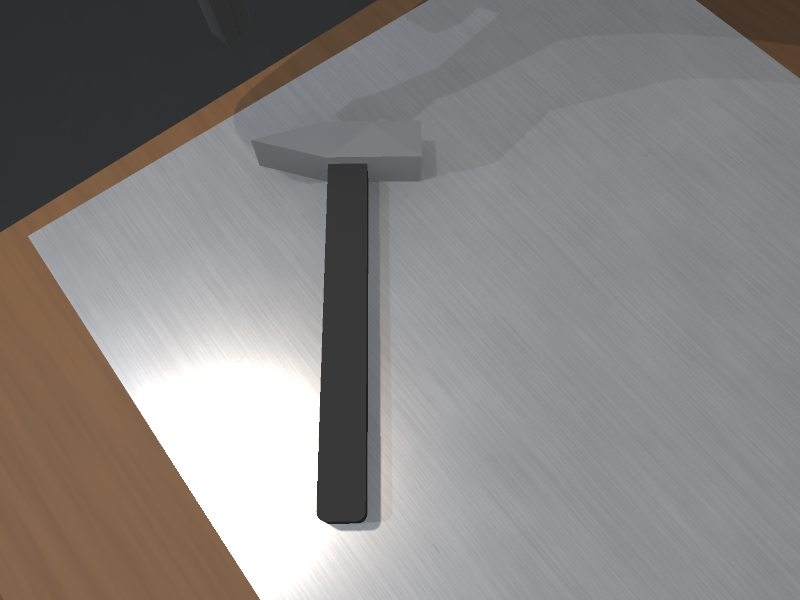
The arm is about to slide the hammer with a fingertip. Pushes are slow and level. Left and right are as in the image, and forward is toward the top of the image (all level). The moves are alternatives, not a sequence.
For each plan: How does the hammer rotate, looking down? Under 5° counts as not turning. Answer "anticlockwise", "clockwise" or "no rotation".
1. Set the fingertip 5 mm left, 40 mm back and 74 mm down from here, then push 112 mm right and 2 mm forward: anticlockwise
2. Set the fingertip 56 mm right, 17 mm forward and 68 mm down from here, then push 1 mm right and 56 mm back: no rotation
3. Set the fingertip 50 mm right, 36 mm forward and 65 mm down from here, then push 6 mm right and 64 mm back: no rotation
